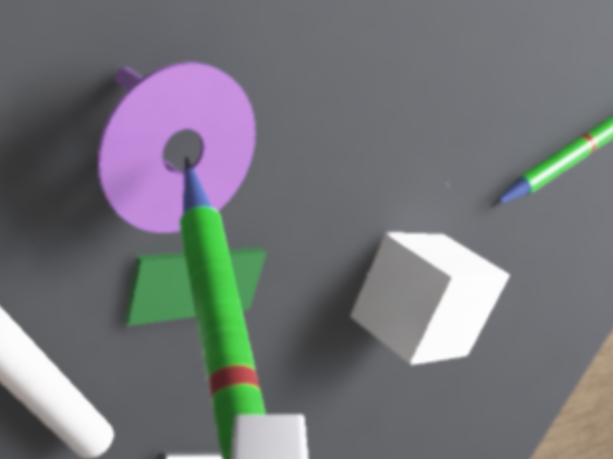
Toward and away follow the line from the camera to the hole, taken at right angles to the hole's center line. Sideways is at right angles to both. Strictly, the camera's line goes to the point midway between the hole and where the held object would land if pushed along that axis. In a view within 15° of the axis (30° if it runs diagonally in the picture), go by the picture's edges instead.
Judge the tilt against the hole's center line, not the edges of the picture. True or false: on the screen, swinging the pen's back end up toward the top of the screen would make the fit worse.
False
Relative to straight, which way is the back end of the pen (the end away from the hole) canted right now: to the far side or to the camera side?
Camera side
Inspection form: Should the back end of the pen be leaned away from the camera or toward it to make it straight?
The back end should be leaned 4° away from the camera.
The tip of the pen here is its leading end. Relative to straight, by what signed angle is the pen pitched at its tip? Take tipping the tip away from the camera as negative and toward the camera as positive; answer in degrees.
-4°
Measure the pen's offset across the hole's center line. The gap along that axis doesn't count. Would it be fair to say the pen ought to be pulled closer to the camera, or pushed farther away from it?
pushed
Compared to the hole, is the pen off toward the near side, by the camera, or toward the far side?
Toward the near side, 3.0 mm.
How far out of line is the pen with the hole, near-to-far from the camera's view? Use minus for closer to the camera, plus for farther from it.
-3.0 mm
